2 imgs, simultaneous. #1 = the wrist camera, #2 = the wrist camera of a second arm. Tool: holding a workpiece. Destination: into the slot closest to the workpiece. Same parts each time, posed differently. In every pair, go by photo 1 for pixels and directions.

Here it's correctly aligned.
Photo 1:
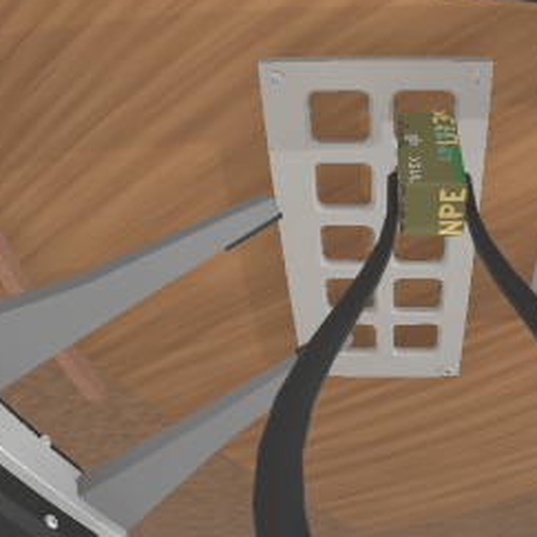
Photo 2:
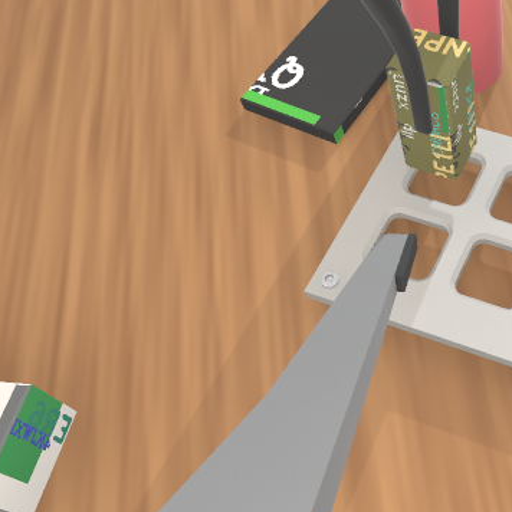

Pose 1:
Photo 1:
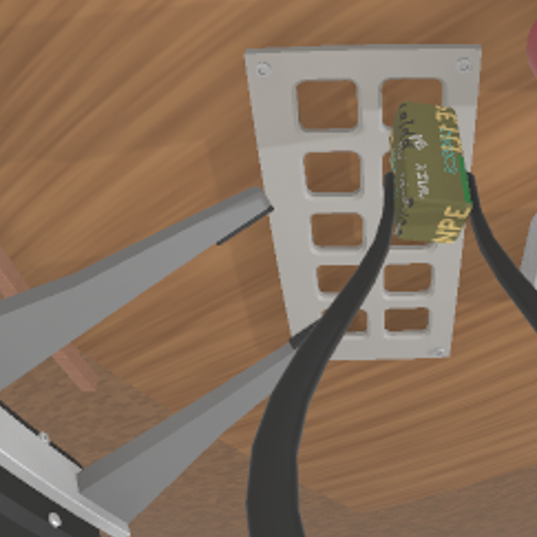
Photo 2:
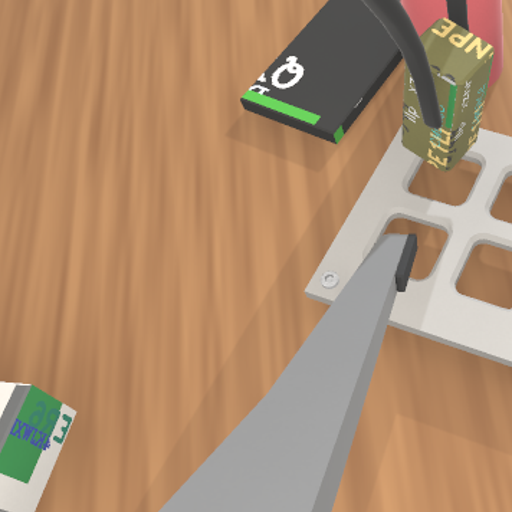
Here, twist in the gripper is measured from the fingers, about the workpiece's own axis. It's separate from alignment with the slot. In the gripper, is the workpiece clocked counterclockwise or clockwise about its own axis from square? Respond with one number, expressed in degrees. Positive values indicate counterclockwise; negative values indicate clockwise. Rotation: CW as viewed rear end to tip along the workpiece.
-13
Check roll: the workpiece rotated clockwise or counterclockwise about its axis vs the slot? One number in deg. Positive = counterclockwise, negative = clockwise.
-12
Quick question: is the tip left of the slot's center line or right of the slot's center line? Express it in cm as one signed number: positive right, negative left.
0.2
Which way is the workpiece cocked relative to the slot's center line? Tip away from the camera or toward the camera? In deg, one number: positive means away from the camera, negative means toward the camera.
-10
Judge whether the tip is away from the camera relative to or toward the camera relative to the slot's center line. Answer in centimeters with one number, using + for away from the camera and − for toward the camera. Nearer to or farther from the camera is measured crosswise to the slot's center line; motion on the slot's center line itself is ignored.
-0.1
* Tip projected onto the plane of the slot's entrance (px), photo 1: (418, 104)

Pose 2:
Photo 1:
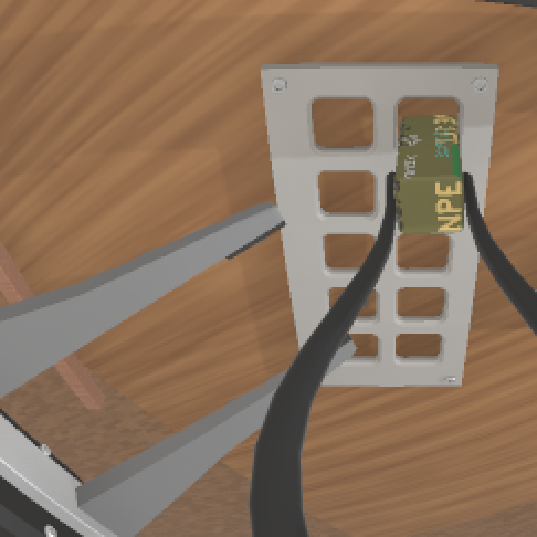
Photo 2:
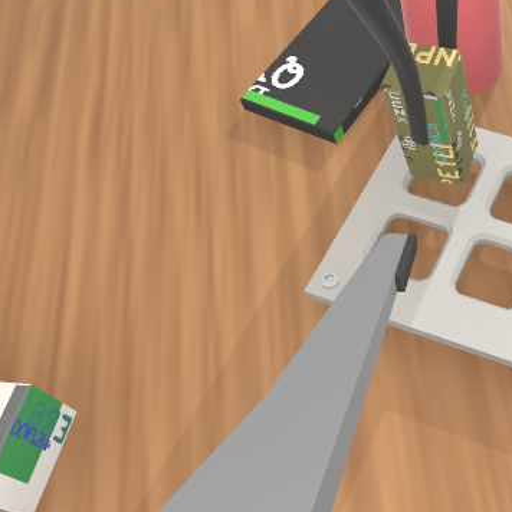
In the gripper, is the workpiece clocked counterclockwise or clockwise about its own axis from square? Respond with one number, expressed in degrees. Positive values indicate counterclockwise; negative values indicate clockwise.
5
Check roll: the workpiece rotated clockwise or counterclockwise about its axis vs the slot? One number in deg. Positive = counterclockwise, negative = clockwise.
5
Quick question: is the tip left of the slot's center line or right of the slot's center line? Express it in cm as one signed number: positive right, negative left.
0.0
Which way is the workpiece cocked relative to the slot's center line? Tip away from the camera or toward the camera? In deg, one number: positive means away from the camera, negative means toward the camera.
4
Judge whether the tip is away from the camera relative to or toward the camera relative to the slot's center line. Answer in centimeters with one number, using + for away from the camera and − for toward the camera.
0.1
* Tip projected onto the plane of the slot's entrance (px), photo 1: (429, 128)

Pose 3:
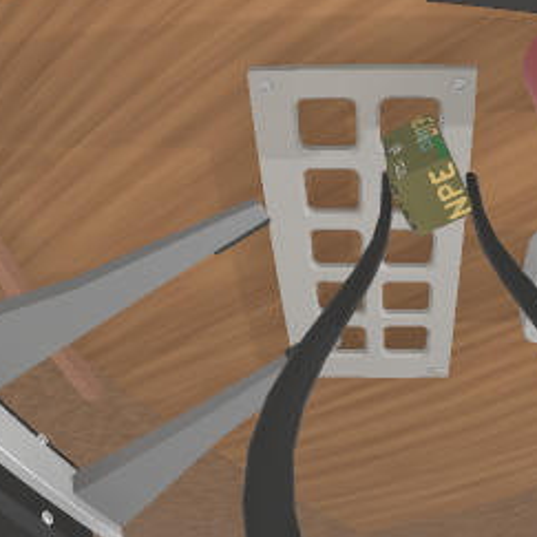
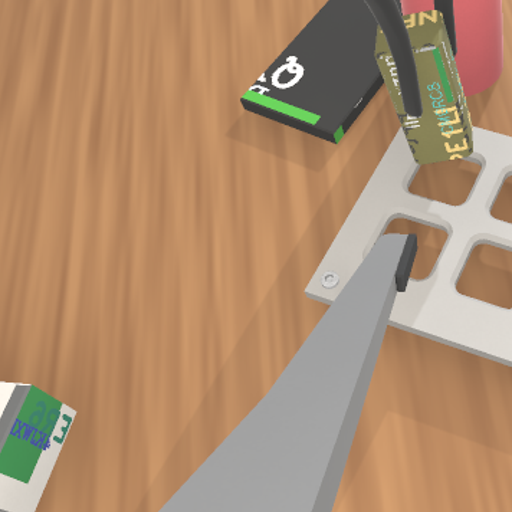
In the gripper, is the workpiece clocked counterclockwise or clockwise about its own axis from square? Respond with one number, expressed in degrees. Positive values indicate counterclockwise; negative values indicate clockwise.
25
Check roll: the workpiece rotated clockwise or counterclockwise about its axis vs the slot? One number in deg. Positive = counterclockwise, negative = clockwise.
25
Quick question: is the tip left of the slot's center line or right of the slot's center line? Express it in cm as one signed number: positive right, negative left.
0.2
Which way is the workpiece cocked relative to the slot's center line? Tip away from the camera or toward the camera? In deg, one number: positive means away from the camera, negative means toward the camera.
11
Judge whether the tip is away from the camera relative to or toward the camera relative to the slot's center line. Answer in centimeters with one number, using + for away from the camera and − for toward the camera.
0.0
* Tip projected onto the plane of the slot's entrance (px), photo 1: (415, 127)
